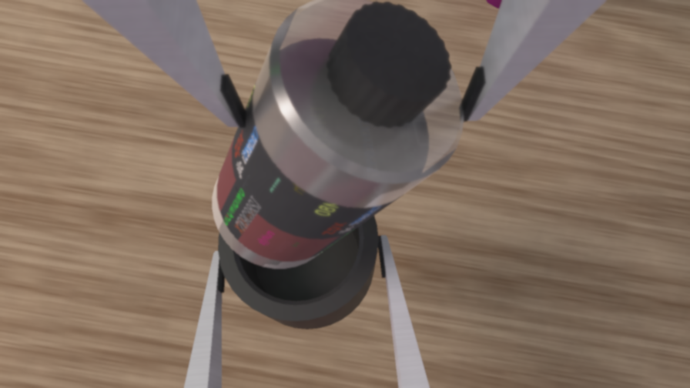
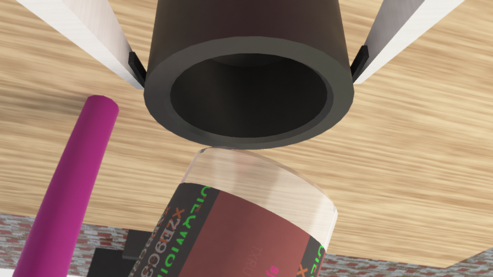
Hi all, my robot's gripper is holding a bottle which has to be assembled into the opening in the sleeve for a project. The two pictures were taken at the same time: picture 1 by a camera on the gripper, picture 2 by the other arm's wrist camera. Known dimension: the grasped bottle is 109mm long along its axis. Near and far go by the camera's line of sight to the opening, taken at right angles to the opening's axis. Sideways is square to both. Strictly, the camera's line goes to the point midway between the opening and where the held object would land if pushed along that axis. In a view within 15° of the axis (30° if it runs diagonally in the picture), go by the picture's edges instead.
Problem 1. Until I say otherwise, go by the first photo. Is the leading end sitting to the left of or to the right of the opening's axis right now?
left
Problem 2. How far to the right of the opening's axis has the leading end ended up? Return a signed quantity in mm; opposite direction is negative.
-2.5
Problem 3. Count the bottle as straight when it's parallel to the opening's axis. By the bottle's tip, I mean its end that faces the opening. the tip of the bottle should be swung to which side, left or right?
right
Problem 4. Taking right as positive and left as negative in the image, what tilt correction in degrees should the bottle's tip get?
22°
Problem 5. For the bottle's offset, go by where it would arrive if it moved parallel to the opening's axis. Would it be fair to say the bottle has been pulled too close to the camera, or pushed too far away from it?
pushed
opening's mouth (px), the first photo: [297, 238]
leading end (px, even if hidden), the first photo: [276, 207]
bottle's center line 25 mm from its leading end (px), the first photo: [293, 185]
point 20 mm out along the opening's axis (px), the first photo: [292, 226]
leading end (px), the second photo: [264, 184]
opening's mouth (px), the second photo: [248, 108]
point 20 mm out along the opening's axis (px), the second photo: [248, 157]
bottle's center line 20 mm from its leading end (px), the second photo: [241, 236]
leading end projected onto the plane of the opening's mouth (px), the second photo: [262, 117]
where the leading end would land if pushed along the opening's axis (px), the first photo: [285, 225]
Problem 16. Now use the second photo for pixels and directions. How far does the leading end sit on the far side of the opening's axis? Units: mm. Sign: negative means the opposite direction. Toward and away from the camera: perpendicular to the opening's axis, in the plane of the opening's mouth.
+7.0
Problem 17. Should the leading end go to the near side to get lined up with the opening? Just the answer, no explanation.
yes
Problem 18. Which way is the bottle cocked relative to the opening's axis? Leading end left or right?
right
